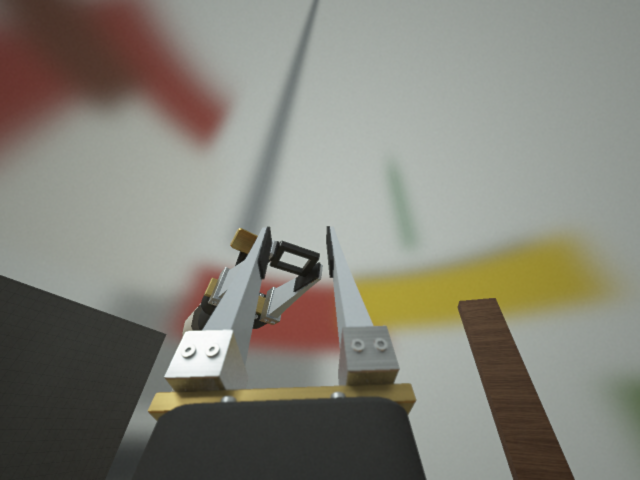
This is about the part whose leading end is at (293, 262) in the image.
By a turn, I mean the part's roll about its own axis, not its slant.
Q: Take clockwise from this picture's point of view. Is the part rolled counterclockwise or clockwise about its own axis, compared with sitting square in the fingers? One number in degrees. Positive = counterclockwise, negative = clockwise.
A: 13
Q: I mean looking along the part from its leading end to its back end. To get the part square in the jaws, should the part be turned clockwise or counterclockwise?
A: Clockwise
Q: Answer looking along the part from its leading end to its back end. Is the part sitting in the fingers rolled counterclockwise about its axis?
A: Yes
